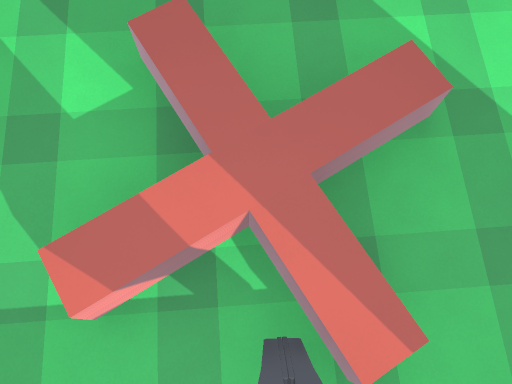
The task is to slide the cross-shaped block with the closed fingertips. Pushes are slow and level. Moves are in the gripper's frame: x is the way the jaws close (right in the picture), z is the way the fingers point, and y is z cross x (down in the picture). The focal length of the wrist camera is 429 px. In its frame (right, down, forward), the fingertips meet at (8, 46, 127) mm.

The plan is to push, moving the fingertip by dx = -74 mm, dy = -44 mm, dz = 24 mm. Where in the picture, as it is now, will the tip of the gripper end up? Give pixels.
(51, 191)

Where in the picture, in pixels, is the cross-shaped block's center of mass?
(259, 174)

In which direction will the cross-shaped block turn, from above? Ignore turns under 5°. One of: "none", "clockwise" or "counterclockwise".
clockwise
